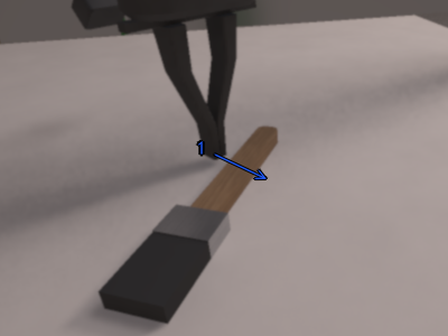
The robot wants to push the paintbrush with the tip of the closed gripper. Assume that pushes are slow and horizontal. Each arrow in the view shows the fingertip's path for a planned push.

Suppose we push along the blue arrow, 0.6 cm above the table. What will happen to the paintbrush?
It slides, and turns clockwise by about 25° (seen from above).
